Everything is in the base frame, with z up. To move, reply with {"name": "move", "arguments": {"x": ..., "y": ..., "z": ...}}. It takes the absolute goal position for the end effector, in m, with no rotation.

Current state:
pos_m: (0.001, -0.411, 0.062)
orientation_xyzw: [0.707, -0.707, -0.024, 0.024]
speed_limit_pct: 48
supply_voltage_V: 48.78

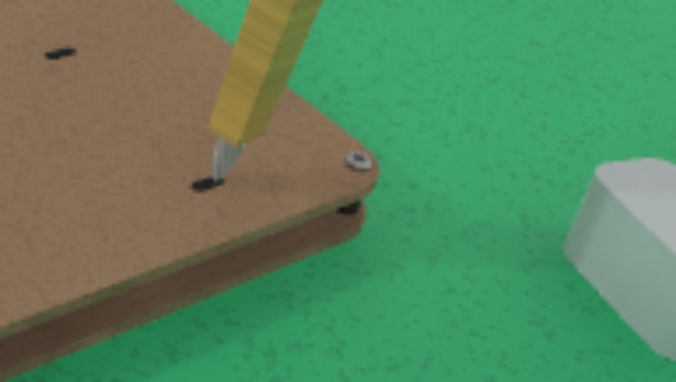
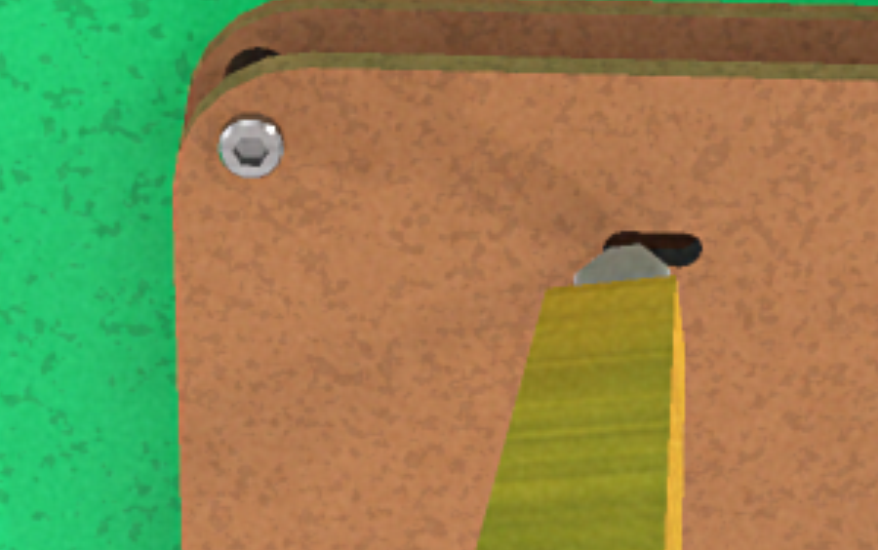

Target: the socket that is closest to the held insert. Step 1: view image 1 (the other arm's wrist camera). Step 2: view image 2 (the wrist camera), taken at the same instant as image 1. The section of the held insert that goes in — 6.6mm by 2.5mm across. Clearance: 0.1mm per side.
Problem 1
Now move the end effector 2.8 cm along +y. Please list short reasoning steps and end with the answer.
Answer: Now at (0.001, -0.411, 0.062)
Move by (0.000, 0.028, 0.000)
x: 0.001 + 0.000 = 0.001
y: -0.411 + 0.028 = -0.383
z: 0.062 + 0.000 = 0.062
Final answer: {"name": "move", "arguments": {"x": 0.001, "y": -0.383, "z": 0.062}}

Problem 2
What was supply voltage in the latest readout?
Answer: 48.78 V
